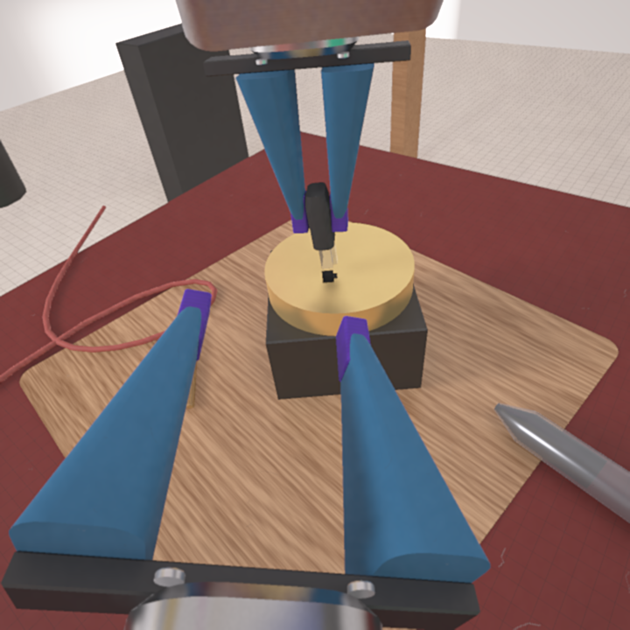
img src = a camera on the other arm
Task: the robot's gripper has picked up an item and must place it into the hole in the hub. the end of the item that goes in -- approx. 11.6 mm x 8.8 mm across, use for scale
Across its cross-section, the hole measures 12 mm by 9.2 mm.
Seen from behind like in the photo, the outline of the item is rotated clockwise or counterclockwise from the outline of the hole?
clockwise
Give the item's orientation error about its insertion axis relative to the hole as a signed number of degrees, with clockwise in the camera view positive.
7°
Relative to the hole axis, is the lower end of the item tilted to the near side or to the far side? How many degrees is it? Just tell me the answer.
0 degrees
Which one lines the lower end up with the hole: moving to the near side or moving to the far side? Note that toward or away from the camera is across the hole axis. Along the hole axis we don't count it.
near side
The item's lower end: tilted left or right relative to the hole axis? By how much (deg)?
4 degrees right
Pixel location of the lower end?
(328, 262)
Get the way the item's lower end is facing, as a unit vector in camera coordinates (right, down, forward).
[0.15, 0.72, 0.68]
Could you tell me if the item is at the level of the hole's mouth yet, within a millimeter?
no
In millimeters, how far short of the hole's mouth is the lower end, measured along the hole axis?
7.7 mm
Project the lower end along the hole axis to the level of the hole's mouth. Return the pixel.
(329, 273)
